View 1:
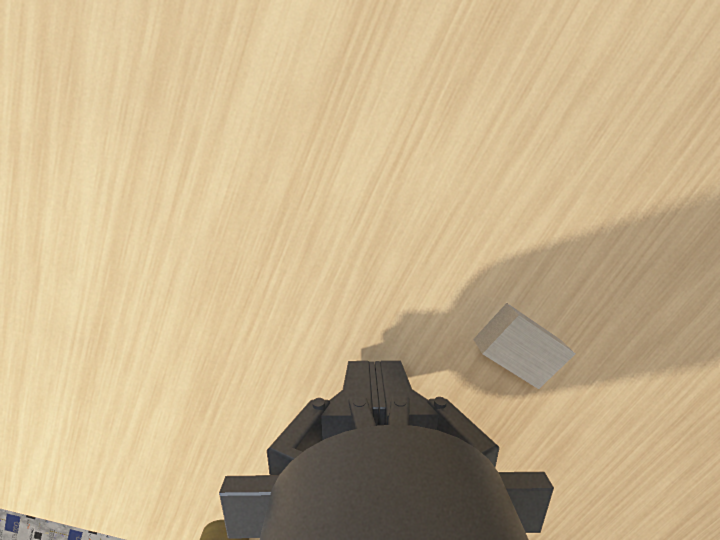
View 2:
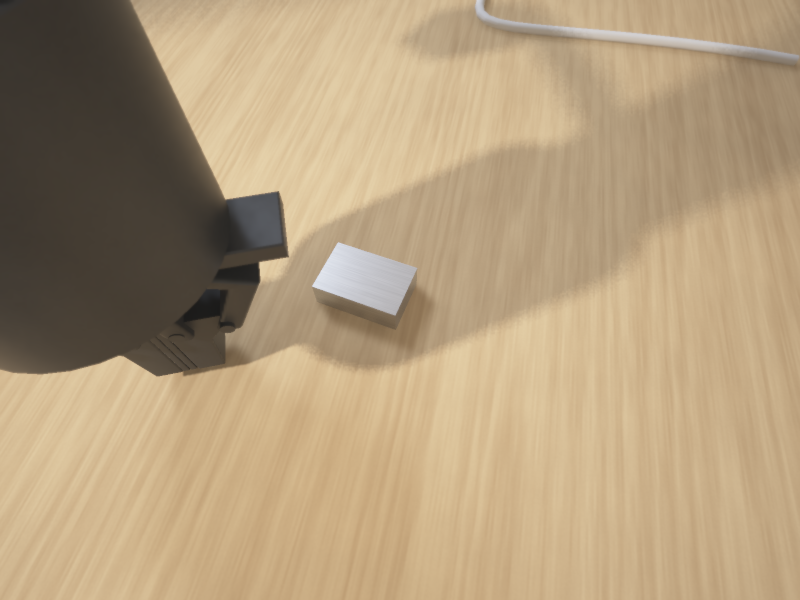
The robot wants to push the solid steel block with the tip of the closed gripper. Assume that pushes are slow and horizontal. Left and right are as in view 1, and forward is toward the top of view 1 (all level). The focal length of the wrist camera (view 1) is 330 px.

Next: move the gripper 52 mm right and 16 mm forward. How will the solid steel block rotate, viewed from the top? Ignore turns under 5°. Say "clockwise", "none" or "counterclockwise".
clockwise

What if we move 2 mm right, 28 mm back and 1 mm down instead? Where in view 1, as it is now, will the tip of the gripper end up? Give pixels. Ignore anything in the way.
[376, 420]

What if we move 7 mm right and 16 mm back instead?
[387, 402]

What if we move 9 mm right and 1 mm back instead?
[393, 378]
